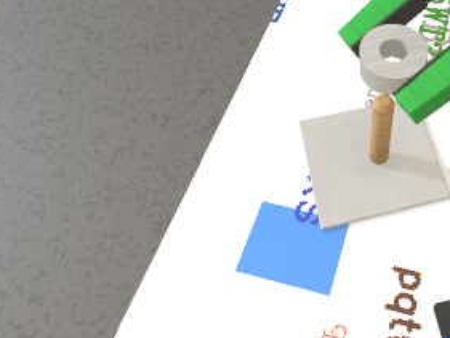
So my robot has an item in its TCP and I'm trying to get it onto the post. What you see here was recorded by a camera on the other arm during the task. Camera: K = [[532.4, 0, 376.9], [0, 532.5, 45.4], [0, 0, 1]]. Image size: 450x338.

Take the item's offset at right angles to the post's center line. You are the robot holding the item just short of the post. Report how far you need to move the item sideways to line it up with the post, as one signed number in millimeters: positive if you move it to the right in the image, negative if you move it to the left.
-2.1 mm
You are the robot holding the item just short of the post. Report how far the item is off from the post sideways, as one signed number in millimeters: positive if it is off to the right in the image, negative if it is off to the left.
+2.1 mm
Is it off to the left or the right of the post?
right
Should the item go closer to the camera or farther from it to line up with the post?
Farther
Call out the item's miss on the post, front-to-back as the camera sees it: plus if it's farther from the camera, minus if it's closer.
-2.4 mm
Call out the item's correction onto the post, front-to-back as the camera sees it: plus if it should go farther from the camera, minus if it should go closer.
+2.4 mm
